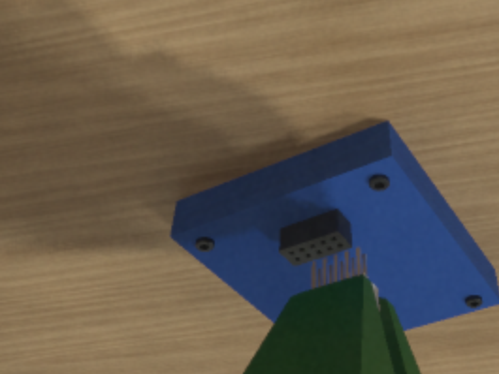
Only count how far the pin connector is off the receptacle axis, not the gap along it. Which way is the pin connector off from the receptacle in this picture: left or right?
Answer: right
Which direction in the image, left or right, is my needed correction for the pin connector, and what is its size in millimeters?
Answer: Left, 4.9 mm
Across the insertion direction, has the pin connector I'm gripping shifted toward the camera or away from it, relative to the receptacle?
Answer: It has shifted toward the camera.
